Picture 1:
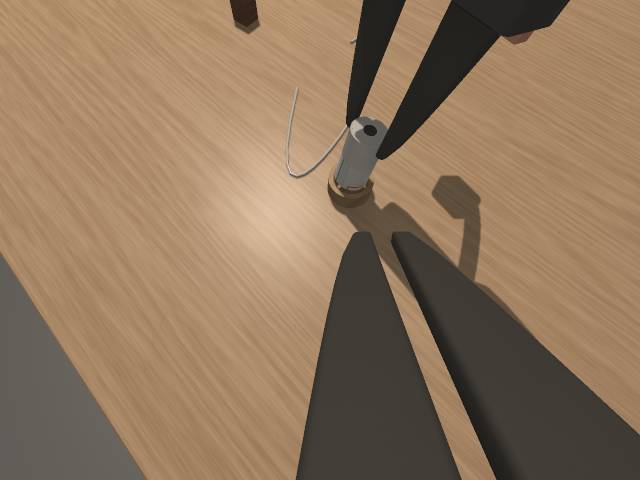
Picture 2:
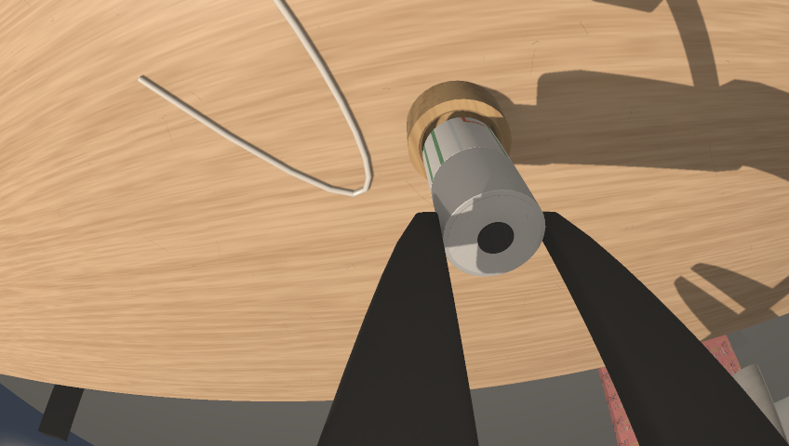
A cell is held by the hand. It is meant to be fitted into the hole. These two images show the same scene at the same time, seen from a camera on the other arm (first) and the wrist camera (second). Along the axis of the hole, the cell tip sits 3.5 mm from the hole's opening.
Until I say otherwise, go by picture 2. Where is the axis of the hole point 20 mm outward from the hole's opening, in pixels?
(466, 173)

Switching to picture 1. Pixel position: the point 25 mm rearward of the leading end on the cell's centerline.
(357, 160)

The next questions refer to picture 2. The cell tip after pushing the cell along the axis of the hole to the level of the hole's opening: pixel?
(459, 148)

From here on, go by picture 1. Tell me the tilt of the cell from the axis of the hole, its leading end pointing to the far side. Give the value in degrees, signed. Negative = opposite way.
-5

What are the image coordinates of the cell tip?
(350, 176)

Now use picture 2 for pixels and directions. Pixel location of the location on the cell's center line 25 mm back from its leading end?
(472, 180)

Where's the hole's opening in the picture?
(460, 146)

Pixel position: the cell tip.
(460, 152)

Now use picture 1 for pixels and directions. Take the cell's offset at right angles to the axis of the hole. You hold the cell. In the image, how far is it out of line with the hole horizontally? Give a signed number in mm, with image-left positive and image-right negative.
+0.9 mm

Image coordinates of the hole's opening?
(351, 178)

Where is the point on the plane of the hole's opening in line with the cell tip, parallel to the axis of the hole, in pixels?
(350, 178)

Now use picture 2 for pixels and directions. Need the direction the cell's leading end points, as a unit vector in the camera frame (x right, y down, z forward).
[-0.04, -0.56, 0.83]

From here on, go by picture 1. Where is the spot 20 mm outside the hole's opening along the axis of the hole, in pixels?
(353, 166)

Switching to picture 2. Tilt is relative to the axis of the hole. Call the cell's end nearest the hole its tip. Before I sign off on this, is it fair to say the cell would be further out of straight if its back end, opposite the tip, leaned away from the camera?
No
